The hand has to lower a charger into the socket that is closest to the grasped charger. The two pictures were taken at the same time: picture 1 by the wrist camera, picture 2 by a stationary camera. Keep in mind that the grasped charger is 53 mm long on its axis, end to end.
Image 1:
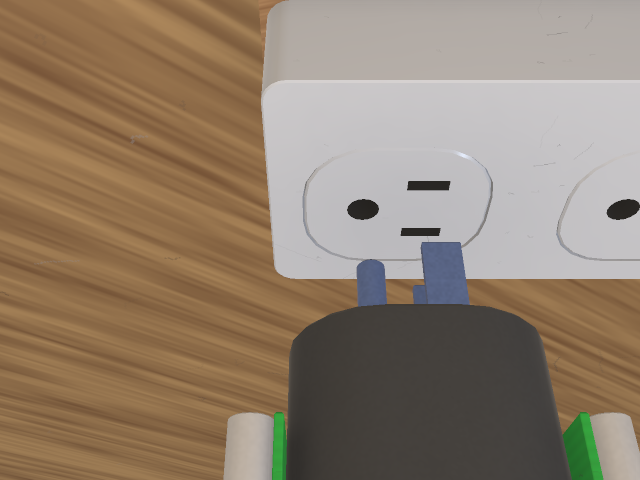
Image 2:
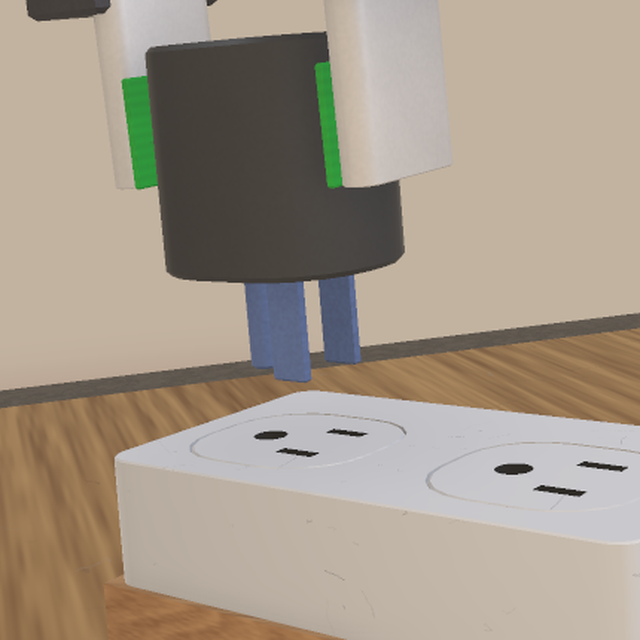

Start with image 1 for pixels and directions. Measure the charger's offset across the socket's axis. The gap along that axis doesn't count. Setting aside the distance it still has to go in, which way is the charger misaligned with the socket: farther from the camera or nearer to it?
Farther

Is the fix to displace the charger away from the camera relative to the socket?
No

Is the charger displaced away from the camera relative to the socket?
Yes

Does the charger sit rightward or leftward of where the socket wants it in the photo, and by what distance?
Rightward, 0.7 mm

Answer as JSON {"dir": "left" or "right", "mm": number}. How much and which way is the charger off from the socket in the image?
{"dir": "right", "mm": 0.7}
